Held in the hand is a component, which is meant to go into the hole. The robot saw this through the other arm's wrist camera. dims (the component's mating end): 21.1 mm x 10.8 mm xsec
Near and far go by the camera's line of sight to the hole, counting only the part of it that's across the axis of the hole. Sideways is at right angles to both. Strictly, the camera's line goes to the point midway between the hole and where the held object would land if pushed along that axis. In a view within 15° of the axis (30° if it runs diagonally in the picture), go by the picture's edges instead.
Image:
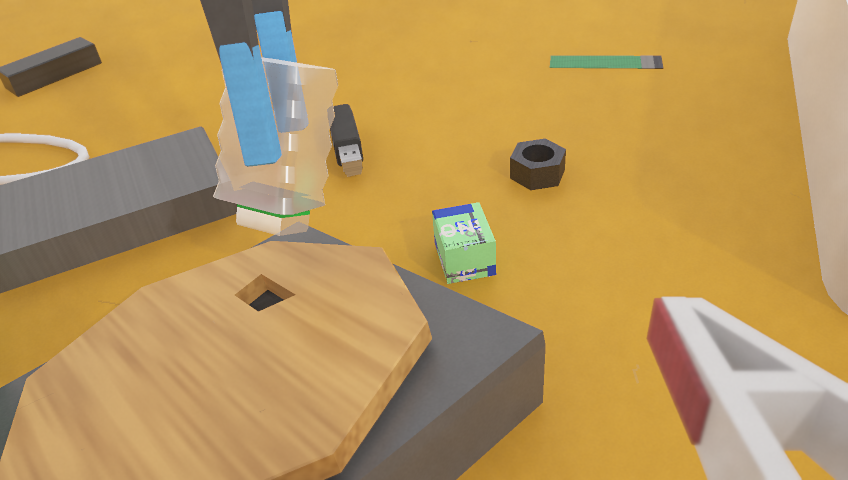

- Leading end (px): x=268, y=227
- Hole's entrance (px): x=262, y=293
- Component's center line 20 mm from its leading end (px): x=274, y=161
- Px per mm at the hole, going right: 3.5
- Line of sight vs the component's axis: 75°
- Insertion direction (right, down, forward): [0.23, 0.85, 0.48]
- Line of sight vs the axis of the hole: 61°
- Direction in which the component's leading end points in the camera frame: [-0.14, 0.96, 0.26]
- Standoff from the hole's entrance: 15.3 mm
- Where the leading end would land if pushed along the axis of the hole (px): x=284, y=269
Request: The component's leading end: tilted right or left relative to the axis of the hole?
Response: Left
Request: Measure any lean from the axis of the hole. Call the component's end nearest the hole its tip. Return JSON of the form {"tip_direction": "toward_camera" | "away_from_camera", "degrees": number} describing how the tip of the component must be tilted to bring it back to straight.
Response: {"tip_direction": "away_from_camera", "degrees": 6}
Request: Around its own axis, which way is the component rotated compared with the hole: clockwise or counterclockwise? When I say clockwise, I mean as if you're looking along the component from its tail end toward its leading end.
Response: Counterclockwise
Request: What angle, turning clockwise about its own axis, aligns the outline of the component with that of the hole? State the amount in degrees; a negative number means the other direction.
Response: 28
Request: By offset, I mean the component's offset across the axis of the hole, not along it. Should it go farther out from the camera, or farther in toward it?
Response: Farther in toward the camera, 9.0 mm.
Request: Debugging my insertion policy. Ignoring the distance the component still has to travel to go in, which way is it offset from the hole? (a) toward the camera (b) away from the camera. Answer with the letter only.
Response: b
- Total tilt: 26°
